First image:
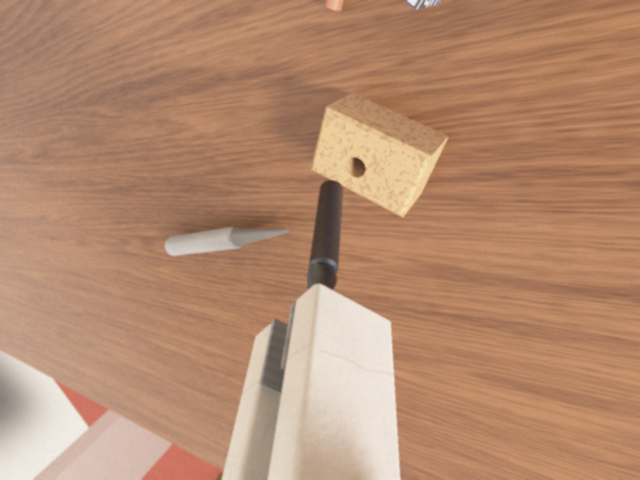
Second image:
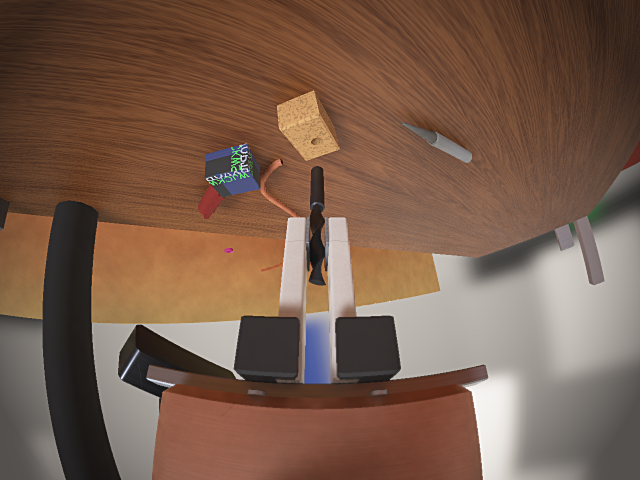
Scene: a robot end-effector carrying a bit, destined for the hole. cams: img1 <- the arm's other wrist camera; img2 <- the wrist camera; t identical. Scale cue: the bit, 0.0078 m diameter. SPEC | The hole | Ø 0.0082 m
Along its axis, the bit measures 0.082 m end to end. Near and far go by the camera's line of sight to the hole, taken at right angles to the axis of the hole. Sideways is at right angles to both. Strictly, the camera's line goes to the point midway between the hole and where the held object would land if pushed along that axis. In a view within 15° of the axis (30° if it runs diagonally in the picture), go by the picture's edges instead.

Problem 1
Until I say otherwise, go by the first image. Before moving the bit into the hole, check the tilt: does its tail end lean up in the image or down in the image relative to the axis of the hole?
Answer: Down
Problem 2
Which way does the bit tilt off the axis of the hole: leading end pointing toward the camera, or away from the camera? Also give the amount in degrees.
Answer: Away, 12°
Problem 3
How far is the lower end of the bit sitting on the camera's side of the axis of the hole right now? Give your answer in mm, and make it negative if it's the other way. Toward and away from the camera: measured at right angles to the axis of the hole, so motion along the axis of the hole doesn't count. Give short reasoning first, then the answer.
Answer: The first image: leading end at [331, 188], hole at [355, 167]
The second image: leading end at [317, 170], hole at [317, 141]
Let g be the gap along the axis, d the offset away from the first image's camera, and s the offset downward in the first image
s ≈ 0.2 mm
In the first image it looks 10.3 mm out along the axis: 0.55 g + 0.83 d = 10.3
In the second image it looks 18.1 mm out along the axis: 0.78 g + 0.15 d - 0.6 s = 18.1
Solving: g = 24.0 mm, d = -3.5 mm
So: +3.5
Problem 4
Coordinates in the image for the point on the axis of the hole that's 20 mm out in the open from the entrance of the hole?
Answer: [330, 188]
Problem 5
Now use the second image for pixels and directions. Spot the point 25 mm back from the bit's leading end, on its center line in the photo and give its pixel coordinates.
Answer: [317, 195]
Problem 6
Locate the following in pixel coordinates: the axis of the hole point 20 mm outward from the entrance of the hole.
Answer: [321, 165]
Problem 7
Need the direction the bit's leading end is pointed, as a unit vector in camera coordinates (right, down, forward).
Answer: [0.00, -0.74, 0.67]
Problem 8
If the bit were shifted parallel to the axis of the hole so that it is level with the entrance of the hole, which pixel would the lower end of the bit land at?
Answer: [312, 141]
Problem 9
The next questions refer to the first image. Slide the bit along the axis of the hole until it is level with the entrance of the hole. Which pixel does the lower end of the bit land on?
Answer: [362, 162]
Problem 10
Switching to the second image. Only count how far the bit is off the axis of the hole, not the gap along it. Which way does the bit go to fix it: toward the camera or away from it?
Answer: Away from the camera, 1.0 mm.
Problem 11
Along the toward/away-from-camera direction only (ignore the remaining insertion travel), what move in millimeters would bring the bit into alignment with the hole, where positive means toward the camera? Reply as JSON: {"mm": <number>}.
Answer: {"mm": -1.0}
